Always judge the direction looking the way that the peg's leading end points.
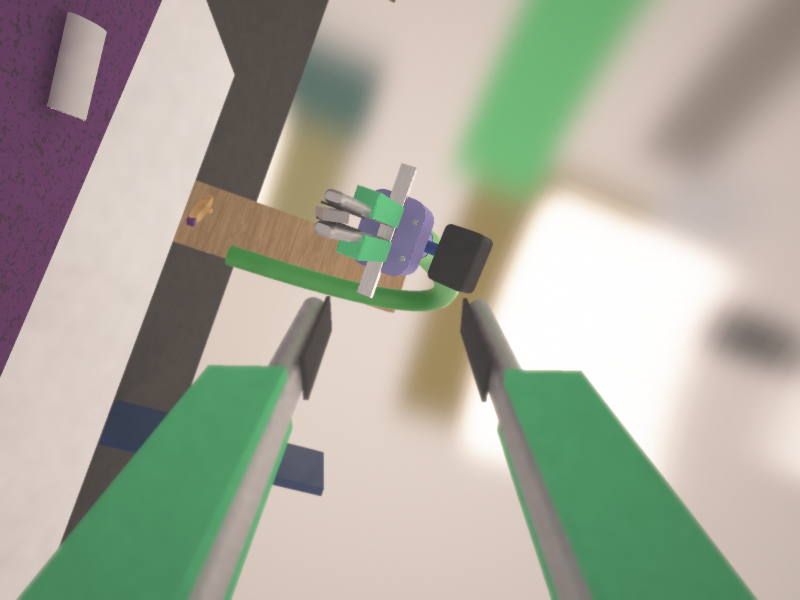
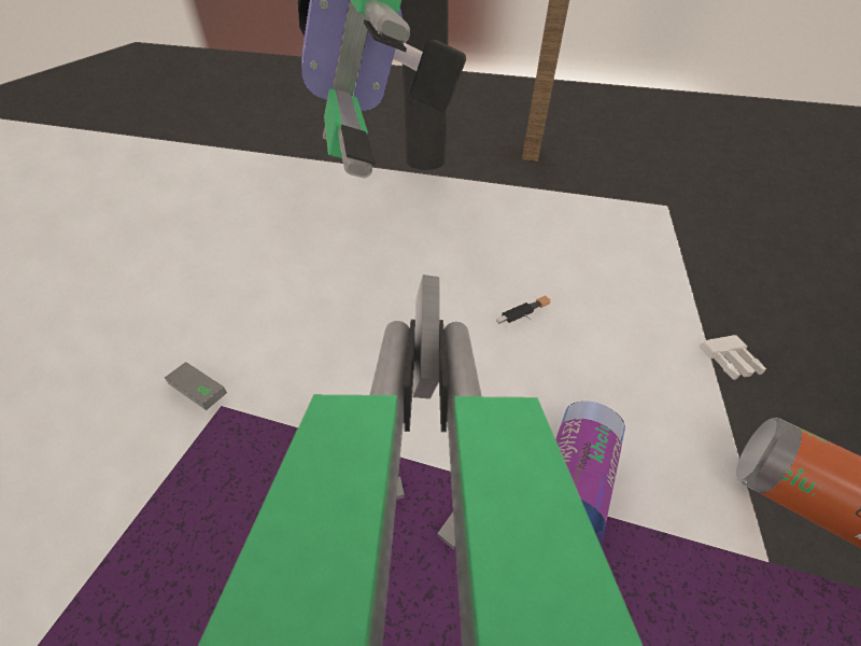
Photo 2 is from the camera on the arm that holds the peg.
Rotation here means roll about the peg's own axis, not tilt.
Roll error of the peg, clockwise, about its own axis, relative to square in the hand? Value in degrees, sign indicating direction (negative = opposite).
11
